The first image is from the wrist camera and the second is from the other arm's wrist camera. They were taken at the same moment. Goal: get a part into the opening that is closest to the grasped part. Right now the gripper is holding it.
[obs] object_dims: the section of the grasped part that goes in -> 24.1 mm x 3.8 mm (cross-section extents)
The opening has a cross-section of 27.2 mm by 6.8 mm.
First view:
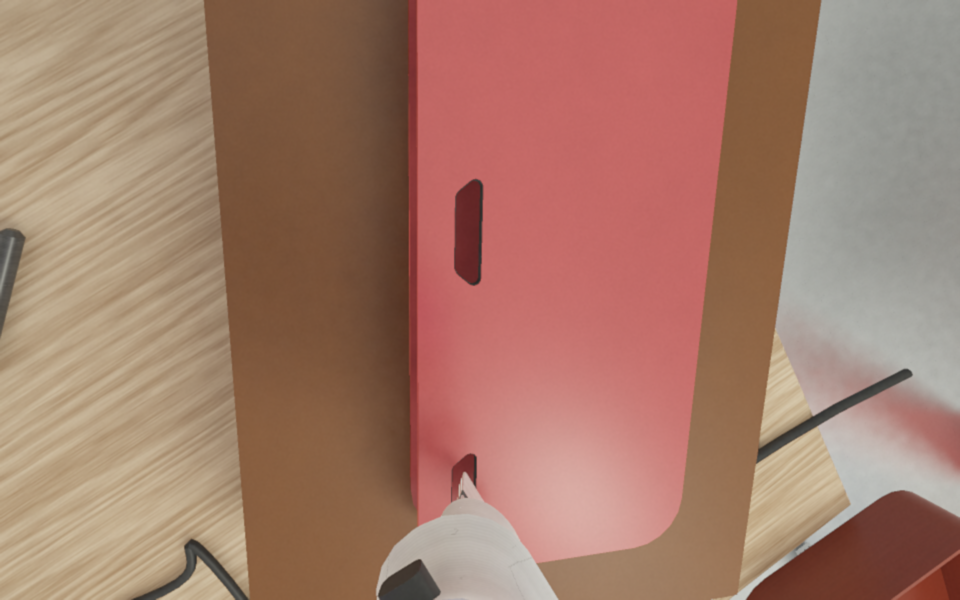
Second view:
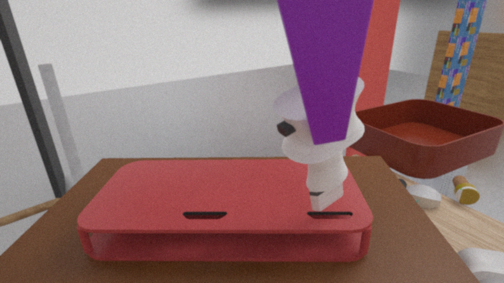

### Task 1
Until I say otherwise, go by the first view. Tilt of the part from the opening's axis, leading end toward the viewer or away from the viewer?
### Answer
Away

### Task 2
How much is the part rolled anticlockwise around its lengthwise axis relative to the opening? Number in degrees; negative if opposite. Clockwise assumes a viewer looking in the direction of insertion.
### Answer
32

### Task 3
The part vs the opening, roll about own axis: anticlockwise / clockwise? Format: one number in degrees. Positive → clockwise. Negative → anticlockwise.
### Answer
-32

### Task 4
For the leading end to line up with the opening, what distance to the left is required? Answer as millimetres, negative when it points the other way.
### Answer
3.5

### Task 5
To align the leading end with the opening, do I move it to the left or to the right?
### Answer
Left

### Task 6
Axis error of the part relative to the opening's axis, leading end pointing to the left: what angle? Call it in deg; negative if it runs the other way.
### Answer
-9

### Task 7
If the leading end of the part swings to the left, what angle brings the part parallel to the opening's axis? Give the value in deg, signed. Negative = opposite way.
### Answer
9
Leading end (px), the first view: [481, 510]
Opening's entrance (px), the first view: [463, 497]
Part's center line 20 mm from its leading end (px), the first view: [481, 546]
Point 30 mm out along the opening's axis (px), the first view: [489, 572]
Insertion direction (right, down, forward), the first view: [-0.23, -0.19, 0.95]
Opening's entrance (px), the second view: [330, 215]
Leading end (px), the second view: [329, 201]
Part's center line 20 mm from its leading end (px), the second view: [327, 178]
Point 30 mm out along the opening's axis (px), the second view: [334, 171]
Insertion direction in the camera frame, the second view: [0.02, 0.91, 0.41]
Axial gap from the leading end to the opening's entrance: 7.2 mm
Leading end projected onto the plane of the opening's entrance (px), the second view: [328, 211]
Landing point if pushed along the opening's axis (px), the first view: [476, 495]
